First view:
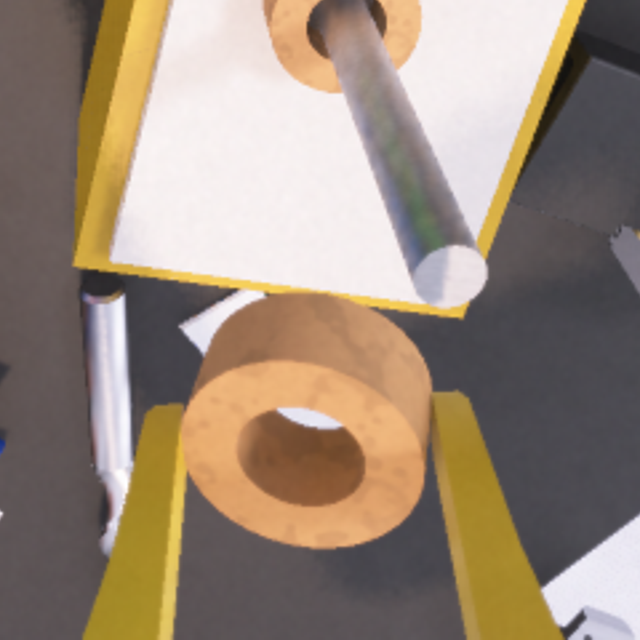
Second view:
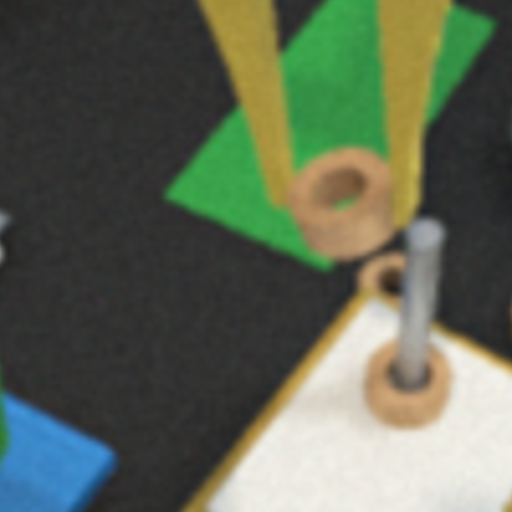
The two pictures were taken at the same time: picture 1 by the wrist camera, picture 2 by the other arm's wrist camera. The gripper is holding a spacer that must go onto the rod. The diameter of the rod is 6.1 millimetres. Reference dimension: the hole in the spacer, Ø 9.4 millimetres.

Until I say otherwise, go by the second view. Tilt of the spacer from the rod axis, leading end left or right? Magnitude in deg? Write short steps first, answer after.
Leading end at (352, 219)
10 mm back along its center line: (335, 178)
If it were straight, that would be at (353, 180)
The difference has a component of 18.7 px left
At about 6.21 px/mm, that's 18.7 / 6.21 = 3.0 mm
Its back end leans asin(3.0 / 10) = 17° that way, so its leading end points right
So: 17° right
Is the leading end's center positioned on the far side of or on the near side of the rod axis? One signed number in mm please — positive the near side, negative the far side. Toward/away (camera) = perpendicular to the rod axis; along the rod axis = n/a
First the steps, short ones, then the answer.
The second view: leading end at (352, 219), rod at (424, 233)
The first view: leading end at (317, 381), rod at (450, 277)
Let g be the gap along the axis, d the offset away from the second view's camera, and s the offset to the right in the second view
s ≈ -12.4 mm
In the second view it looks 1.1 mm out along the axis: 0.61 g + 0.79 d + 0.04 s = 1.1
In the first view it looks 3.6 mm out along the axis: 0.65 g - 0.76 d + 0.09 s = 3.6
Solving: g = 5.1 mm, d = -1.9 mm
So: 1.9
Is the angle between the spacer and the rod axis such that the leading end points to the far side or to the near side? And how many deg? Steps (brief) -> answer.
Leading end at (352, 219)
10 mm back along its center line: (335, 178)
If it were straight, that would be at (353, 180)
The difference has a component of 2.8 px to the far side
At about 4.78 px/mm, that's 2.8 / 4.78 = 0.6 mm
Its back end leans asin(0.6 / 10) = 3° that way, so its leading end points to the near side
So: 3° to the near side
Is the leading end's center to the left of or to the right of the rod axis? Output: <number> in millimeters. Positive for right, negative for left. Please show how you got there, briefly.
Leading end at (352, 219), rod at (424, 233)
Gap along the axis ≈ 5.0 mm
Pushed straight on, it lands at (351, 237)
Its miss has a component of 72.4 px left
Scale that way ≈ 5.85 px/mm
Offset = 72.4 / 5.85 = 12.4 mm
So: -12.4
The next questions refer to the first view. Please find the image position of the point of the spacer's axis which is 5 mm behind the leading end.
(306, 429)
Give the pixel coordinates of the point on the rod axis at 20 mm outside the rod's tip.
(528, 466)
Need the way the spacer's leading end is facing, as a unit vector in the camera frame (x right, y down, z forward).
[0.18, -0.42, 0.89]
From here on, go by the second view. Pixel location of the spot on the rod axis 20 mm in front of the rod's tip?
(432, 157)
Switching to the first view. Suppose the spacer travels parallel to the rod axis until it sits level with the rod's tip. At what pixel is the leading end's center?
(307, 338)
